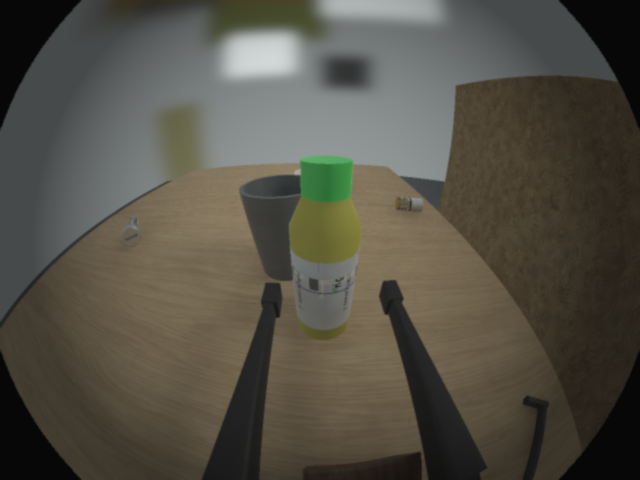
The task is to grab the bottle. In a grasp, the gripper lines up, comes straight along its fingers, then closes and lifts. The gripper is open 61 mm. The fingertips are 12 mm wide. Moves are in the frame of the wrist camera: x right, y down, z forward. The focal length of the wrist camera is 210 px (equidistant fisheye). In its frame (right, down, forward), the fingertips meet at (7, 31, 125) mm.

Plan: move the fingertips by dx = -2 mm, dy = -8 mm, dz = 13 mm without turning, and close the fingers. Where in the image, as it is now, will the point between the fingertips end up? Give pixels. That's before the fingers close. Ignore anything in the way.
(327, 274)

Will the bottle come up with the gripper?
Yes
